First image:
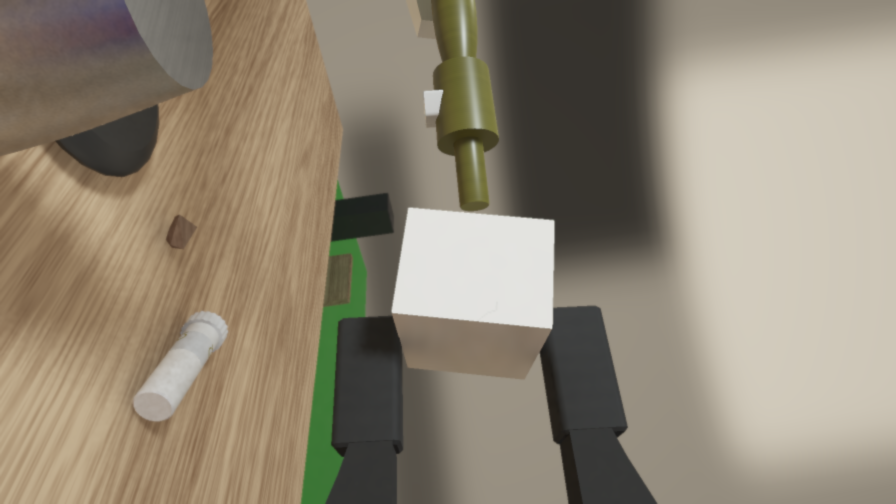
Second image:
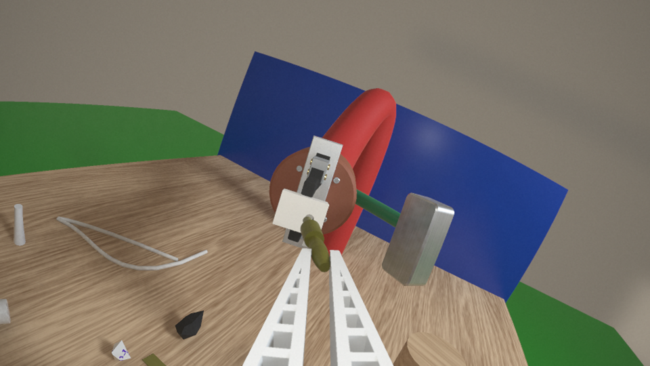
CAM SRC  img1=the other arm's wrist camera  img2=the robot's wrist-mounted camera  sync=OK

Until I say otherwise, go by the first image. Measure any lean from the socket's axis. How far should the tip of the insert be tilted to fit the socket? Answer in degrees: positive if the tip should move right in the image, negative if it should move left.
-11°

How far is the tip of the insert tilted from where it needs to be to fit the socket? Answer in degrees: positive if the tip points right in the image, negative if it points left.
+11°

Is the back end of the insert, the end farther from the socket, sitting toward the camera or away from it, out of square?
Toward the camera

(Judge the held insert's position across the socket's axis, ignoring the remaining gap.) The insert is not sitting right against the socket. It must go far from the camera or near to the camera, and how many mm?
Near to the camera, by 1.4 mm.

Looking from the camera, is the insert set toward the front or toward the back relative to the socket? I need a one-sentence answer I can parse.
It is set toward the back.
